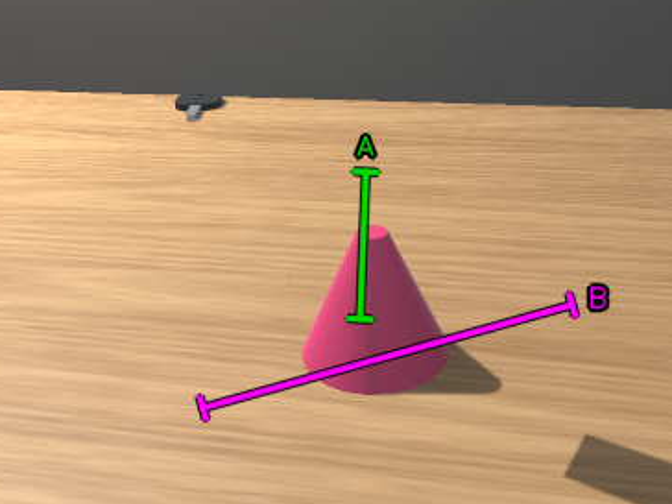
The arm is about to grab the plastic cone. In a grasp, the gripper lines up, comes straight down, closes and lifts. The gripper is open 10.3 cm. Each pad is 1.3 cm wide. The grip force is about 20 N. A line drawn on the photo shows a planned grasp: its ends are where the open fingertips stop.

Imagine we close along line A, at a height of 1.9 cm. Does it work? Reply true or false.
true
